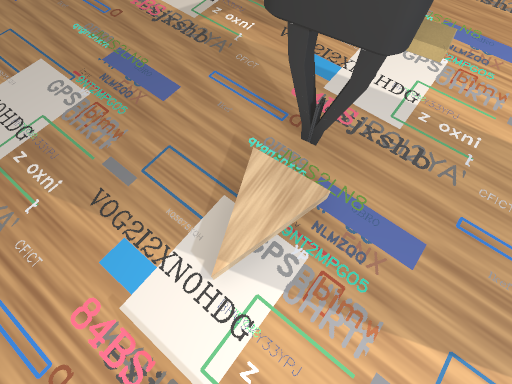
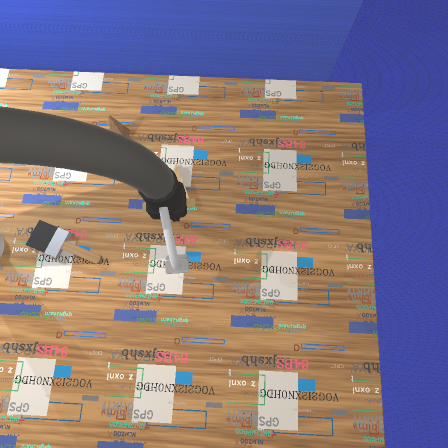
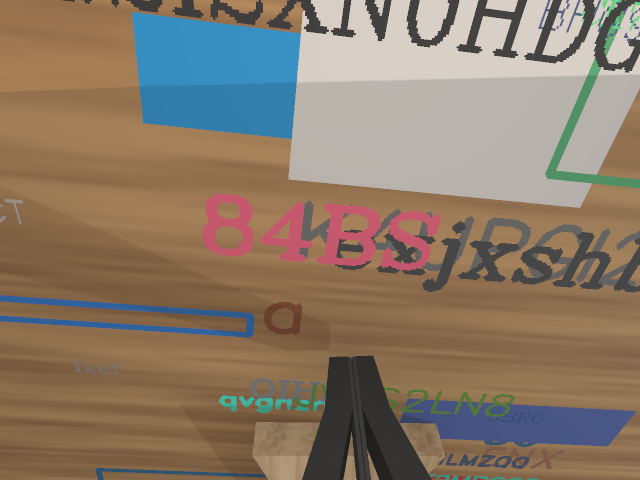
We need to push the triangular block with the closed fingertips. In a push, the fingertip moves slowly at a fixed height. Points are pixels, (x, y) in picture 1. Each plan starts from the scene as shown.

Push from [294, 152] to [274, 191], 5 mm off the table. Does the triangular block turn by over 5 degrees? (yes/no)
no

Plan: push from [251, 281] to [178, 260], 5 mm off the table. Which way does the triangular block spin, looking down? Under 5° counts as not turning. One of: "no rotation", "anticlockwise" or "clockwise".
clockwise

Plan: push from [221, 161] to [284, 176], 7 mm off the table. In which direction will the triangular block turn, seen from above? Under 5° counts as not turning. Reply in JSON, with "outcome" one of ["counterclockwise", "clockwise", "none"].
{"outcome": "clockwise"}

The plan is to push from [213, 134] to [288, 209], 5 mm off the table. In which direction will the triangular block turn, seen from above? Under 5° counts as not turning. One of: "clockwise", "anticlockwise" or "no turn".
clockwise

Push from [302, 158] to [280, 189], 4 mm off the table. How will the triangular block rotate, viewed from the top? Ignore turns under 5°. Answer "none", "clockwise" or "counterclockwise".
none

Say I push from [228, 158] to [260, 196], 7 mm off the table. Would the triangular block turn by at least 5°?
Yes.

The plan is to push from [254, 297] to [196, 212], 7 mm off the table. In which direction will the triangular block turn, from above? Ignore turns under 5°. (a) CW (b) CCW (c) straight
a

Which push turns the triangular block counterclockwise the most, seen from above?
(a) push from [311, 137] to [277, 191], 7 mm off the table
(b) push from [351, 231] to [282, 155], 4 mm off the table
(b)

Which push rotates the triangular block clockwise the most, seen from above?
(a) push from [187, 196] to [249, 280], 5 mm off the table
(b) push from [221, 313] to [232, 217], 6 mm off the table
(b)
